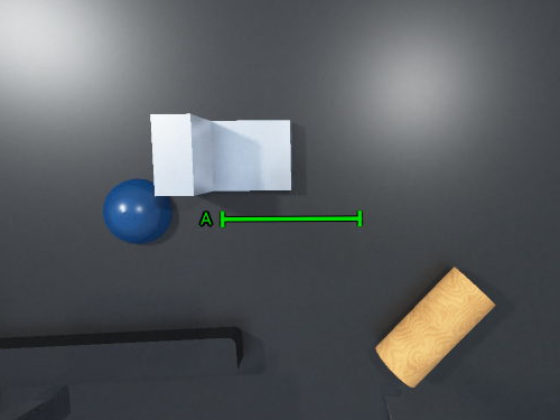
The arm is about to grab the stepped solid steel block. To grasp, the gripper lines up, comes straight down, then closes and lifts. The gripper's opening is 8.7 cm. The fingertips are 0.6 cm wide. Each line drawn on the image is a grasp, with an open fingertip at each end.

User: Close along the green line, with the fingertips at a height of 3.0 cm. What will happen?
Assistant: The fingers miss it, and close on air.
